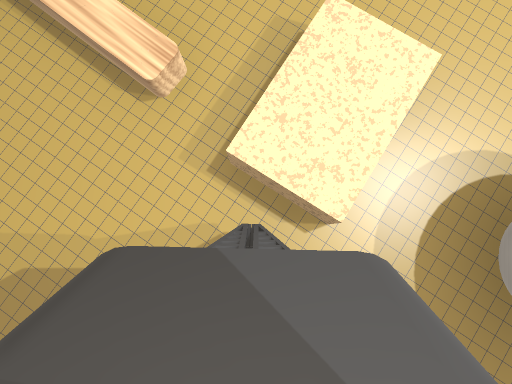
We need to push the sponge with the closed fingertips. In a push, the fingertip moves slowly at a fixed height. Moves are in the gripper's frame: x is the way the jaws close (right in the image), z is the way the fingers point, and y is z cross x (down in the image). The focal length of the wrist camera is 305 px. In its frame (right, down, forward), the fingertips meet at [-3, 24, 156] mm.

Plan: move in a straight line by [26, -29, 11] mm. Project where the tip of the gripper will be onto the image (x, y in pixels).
[301, 180]

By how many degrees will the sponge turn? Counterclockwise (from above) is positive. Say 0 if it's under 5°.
0

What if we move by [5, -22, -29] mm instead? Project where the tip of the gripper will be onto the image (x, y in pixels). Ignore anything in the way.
[262, 215]

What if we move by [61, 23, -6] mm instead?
[370, 287]

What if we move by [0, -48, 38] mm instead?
[254, 138]
